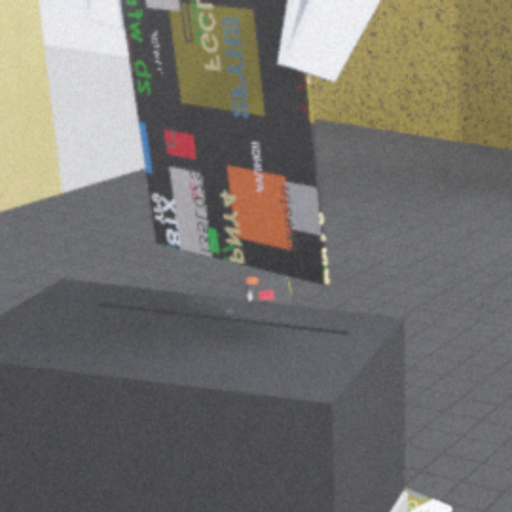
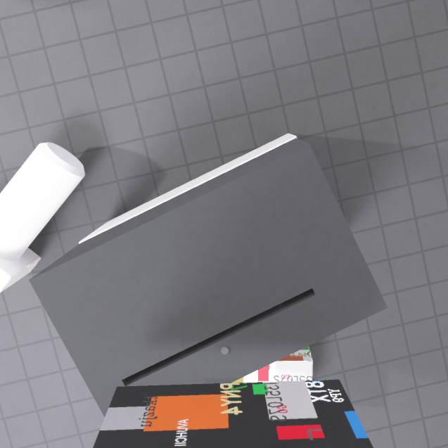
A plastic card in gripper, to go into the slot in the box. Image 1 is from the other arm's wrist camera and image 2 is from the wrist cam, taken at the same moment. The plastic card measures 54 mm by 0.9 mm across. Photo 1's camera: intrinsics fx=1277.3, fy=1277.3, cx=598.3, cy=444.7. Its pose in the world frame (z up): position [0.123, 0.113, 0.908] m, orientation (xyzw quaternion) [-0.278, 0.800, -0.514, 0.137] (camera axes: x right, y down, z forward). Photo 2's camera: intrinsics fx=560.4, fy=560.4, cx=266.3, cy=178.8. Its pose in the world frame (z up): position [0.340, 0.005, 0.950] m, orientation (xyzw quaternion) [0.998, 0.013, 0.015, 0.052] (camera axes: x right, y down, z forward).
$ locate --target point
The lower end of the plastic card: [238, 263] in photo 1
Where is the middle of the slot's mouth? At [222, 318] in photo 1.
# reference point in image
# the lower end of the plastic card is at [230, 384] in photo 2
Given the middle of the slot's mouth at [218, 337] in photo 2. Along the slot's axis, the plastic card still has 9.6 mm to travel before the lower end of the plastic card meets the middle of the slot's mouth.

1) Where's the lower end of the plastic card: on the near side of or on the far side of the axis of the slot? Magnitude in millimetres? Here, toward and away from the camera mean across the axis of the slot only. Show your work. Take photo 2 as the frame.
Photo 2: tip at [230, 384], slot at [218, 337]
Photo 1: tip at [238, 263], slot at [222, 318]
Let g be the gap along the axis, d the offset away from photo 2's camera, and s the offset to the right in photo 2
s ≈ 4.2 mm
In photo 2 it looks 10.5 mm out along the axis: 0.37 g + 0.93 d - 0.03 s = 10.5
In photo 1 it looks 11.7 mm out along the axis: 0.94 g + 0.19 d + 0.29 s = 11.7
Solving: g = 9.6 mm, d = 7.6 mm
=> far side, 7.6 mm

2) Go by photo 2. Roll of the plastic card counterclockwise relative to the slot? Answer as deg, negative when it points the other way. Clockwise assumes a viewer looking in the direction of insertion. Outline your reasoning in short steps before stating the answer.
Across its tip, its midline runs from [123, 387] to [333, 381]
Matched to the slot, that would run from [134, 433] to [323, 336]
So it's rolled about 26° clockwise
=> -26

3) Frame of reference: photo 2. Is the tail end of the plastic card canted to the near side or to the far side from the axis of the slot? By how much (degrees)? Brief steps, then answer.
If it were straight, the plastic card would be seen about 26° from end-on
It's seen about 25° from end-on
Its tail end leans 26 - 25 = 1° to the near side, so its tip points to the far side
=> near side, 1°

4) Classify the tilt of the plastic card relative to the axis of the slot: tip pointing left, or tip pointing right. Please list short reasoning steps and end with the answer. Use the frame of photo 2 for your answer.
Tip at [230, 384]
20 mm back along its center line: [232, 426]
If it were straight, that would be at [226, 429]
The difference has a component of 5.5 px right
At about 4.8 px/mm, that's 5.5 / 4.8 = 1.1 mm
Its tail end leans asin(1.1 / 20) = 3° that way, so its tip points left
=> left
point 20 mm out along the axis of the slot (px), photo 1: [216, 227]
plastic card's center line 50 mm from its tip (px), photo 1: [208, 20]
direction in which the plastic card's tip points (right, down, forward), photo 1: [0.00, 0.91, 0.42]
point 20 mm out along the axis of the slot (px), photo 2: [213, 372]
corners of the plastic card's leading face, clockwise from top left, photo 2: [123, 386], [333, 379], [333, 382], [123, 389]
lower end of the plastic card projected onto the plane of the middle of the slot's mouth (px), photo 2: [231, 367]
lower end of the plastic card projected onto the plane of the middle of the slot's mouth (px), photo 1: [240, 305]
